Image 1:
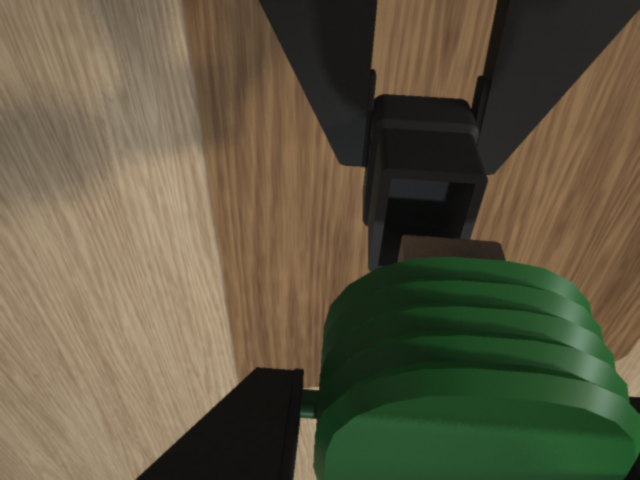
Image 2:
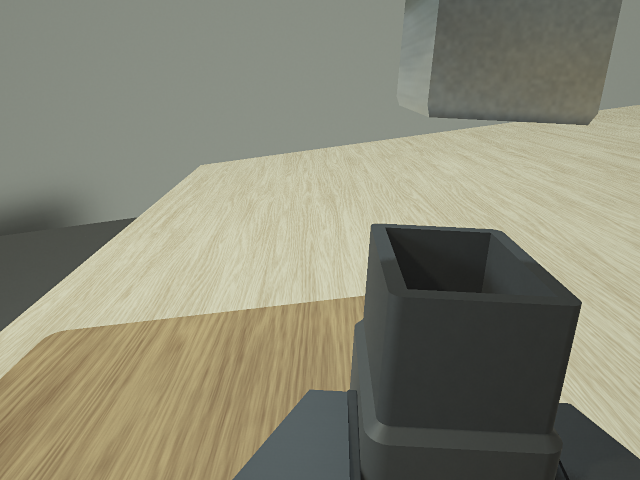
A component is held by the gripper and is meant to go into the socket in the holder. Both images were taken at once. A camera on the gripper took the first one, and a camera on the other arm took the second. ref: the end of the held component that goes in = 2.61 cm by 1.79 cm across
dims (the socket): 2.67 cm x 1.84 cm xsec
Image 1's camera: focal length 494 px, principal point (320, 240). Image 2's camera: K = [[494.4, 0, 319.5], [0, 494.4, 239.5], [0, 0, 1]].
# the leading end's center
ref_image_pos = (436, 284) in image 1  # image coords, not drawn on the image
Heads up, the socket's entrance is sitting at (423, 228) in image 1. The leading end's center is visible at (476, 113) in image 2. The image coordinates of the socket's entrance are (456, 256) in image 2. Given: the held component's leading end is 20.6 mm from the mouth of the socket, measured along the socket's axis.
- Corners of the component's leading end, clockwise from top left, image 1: (403, 234), (495, 241), (465, 327), (387, 321)
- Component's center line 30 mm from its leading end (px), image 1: (457, 423)
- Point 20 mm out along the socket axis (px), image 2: (475, 117)
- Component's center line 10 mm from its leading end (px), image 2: (488, 30)
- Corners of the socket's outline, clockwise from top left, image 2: (384, 227), (491, 232), (558, 296), (407, 289)
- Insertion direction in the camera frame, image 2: [-0.05, 0.95, 0.31]
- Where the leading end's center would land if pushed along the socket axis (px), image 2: (455, 260)
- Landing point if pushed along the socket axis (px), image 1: (427, 221)
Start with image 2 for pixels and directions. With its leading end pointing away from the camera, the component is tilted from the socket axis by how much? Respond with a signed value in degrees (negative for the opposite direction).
0
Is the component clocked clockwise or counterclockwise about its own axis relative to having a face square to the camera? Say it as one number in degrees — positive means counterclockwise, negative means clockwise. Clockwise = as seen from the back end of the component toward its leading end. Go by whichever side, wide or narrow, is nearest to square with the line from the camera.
+16
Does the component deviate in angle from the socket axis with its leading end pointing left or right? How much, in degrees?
0°
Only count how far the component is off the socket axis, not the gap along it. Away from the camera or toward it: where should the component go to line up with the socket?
Away from it
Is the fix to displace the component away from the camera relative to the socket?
Yes
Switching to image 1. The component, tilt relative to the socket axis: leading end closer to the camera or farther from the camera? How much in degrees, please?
0°
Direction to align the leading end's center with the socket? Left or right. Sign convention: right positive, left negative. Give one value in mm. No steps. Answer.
-1.2
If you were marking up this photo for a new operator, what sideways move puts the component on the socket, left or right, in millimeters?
Left, 1.2 mm
